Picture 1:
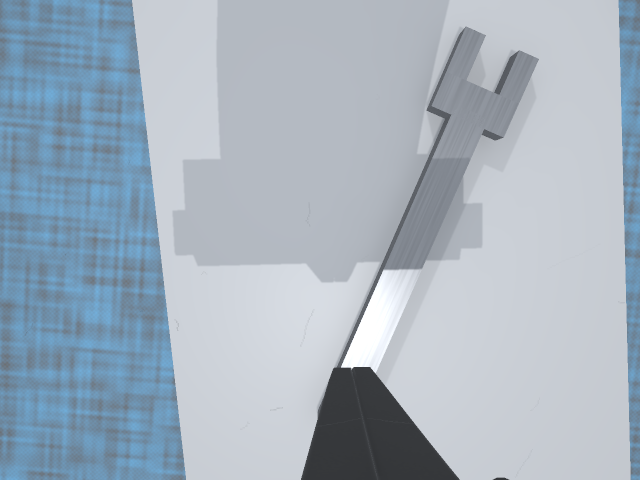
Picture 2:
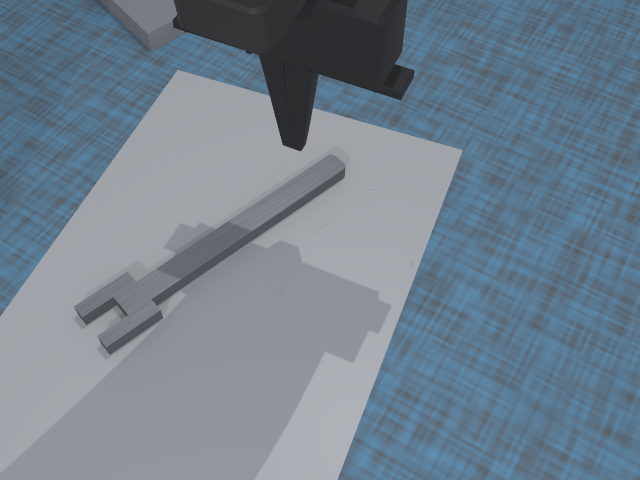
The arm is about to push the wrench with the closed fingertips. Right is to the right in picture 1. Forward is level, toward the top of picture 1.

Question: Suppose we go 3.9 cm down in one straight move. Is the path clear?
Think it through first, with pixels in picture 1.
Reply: Path of the gripper's tip: [351, 376] to [344, 339]
Height above the table: 7.8 cm to 3.9 cm
Nothing is in the way.
Answer: Yes.
